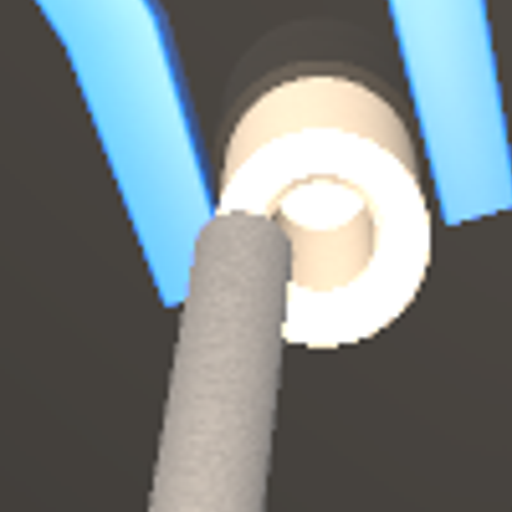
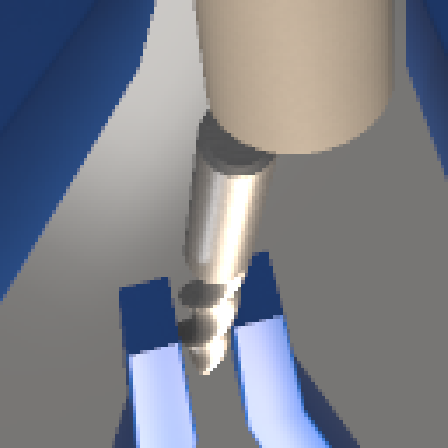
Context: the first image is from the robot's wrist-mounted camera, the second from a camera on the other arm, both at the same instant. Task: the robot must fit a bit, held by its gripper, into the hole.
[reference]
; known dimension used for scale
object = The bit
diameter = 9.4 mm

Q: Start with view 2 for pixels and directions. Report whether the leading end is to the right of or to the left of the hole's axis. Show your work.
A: Leading end at [240, 133], hole at [300, 78]
Gap along the axis ≈ 5.8 mm
Pushed straight in, it lands at [236, 98]
Its miss has a component of 66.0 px to the left
Scale that way ≈ 9.15 px/mm
Offset = 66.0 / 9.15 = 7.2 mm
=> Left
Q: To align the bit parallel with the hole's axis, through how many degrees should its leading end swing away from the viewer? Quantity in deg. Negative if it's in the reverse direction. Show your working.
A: Leading end at [240, 133]
50 mm back along its center line: [217, 258]
If it were straight, that would be at [268, 378]
The difference has a component of 112.0 px away from the viewer
At about 6.51 px/mm, that's 112.0 / 6.51 = 17.2 mm
Its tail end leans asin(17.2 / 50) = 20° that way, so its leading end points toward the viewer
=> 20
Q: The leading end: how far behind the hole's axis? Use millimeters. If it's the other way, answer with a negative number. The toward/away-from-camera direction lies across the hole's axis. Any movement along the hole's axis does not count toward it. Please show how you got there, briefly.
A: View 2: leading end at [240, 133], hole at [300, 78]
View 1: leading end at [244, 247], hole at [322, 240]
Let g be the gap along the axis, d the offset away from view 2's camera, and s the offset to the right in view 2
s ≈ -7.2 mm
In view 2 it looks 5.4 mm out along the axis: 0.66 g - 0.75 d - 0.02 s = 5.4
In view 1 it looks 0.5 mm out along the axis: 0.24 g + 0.96 d - 0.11 s = 0.5
Solving: g = 5.9 mm, d = -1.8 mm
=> -1.8
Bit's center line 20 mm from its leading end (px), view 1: [225, 381]
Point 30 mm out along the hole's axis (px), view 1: [324, 330]
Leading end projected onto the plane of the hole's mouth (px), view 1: [246, 231]
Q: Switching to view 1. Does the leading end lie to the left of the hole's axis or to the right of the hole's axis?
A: Left
